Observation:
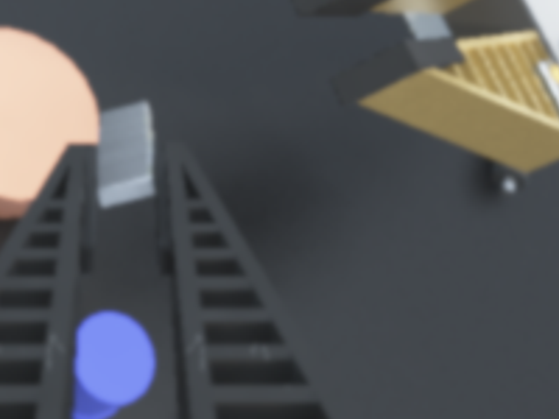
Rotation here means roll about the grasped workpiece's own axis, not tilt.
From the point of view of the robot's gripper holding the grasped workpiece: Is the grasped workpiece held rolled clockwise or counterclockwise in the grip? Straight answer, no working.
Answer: Counterclockwise
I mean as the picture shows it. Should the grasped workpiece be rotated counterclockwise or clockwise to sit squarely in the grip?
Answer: Clockwise
